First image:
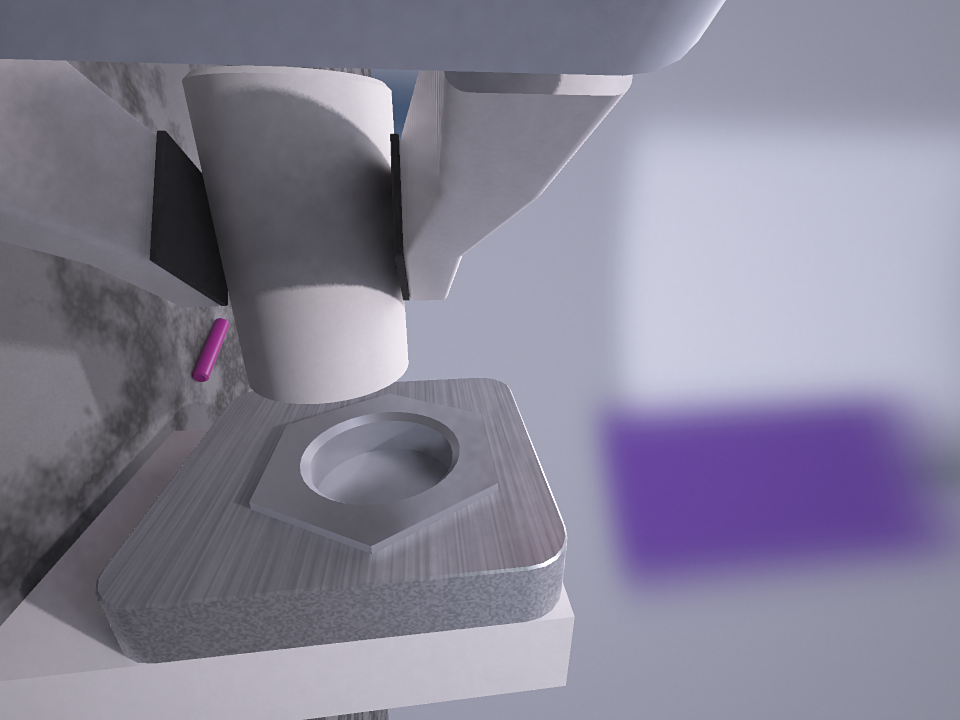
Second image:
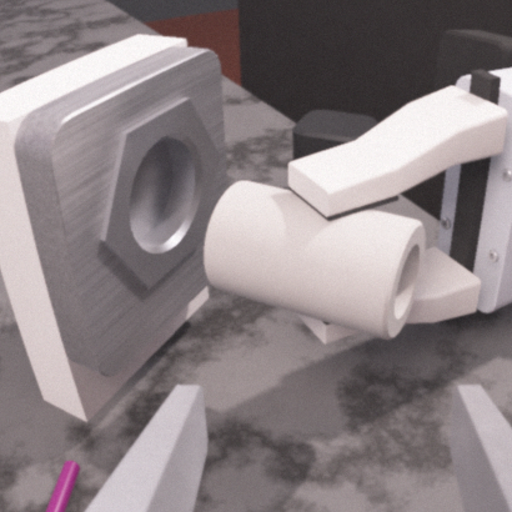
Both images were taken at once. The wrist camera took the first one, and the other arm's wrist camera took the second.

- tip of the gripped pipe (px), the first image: (331, 366)
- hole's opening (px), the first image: (382, 451)
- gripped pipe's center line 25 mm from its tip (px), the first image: (318, 266)
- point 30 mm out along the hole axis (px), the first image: (372, 350)
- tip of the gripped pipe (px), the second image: (234, 235)
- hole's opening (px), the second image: (168, 193)
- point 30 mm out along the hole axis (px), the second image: (242, 212)
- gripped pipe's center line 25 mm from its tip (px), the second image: (301, 253)
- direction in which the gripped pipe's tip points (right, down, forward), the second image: [-0.91, -0.23, 0.34]
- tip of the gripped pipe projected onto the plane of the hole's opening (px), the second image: (172, 218)
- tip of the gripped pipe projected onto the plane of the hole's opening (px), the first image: (343, 454)
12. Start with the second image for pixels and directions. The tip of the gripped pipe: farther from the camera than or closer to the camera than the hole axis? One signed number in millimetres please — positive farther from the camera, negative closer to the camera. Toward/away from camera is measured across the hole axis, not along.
6.3
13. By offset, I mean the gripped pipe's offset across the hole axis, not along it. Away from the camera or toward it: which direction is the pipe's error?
Away from the camera.
